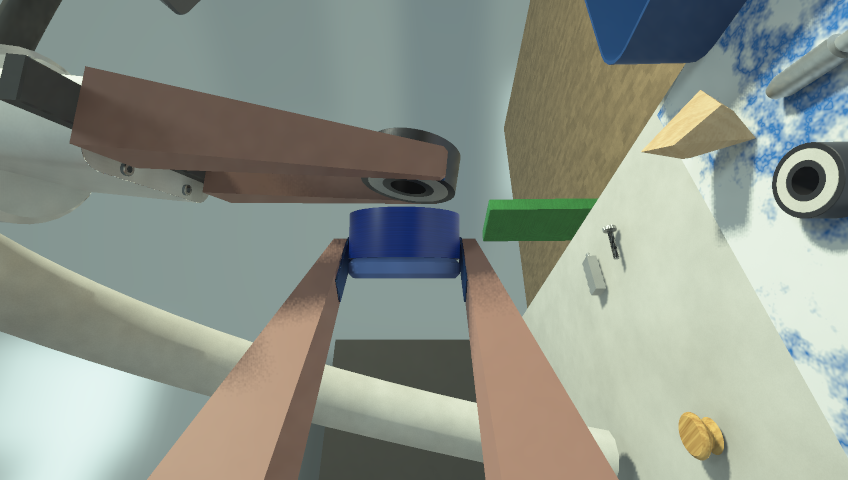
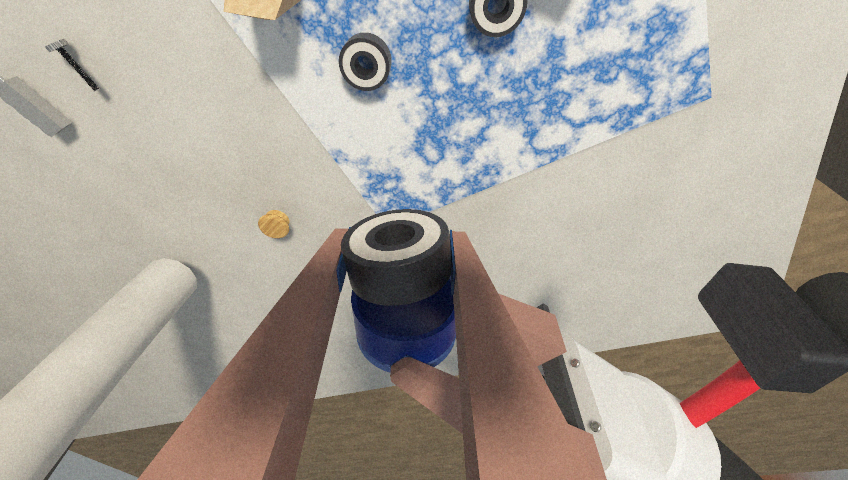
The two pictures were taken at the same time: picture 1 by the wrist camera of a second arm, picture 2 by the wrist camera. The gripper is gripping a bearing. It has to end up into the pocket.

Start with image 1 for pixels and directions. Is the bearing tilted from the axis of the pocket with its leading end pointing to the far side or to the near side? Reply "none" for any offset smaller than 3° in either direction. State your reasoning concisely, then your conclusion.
Leading end at (408, 187)
10 mm back along its center line: (412, 164)
If it were straight, that would be at (408, 163)
The difference has a component of 0.9 px to the far side
At about 0.72 px/mm, that's 0.9 / 0.72 = 1.2 mm
Its tail end leans asin(1.2 / 10) = 7° that way, so its leading end points to the near side
So: near side

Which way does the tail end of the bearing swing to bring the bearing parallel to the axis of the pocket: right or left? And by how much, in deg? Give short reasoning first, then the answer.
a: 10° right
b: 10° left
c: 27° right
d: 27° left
Leading end at (408, 187)
10 mm back along its center line: (412, 164)
If it were straight, that would be at (408, 163)
The difference has a component of 4.1 px right
At about 2.48 px/mm, that's 4.1 / 2.48 = 1.7 mm
Its tail end leans asin(1.7 / 10) = 10° that way, so its leading end points left
So: b

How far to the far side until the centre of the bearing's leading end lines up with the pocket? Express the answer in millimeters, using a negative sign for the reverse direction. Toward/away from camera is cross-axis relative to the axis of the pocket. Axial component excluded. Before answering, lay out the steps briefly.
Image 1: leading end at (408, 187), pocket at (405, 216)
Image 2: leading end at (400, 270), pocket at (406, 293)
Let g be the gap along the axis, d the offset away from image 1's camera, and s the offset to the right in image 1
s ≈ 1.2 mm
In image 1 it looks 11.4 mm out along the axis: 0.99 g - 0.15 d = 11.4
In image 2 it looks -1.9 mm across the axis (right is positive): -1.0 d = -1.9
Solving: g = 11.8 mm, d = 1.9 mm
So: -1.9
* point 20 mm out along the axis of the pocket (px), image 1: (405, 166)
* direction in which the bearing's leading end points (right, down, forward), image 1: [-0.16, 0.96, -0.23]
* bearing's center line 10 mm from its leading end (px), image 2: (397, 248)
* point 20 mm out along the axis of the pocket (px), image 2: (406, 256)
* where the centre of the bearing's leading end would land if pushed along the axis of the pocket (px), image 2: (401, 291)
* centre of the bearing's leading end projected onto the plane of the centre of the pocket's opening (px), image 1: (407, 216)
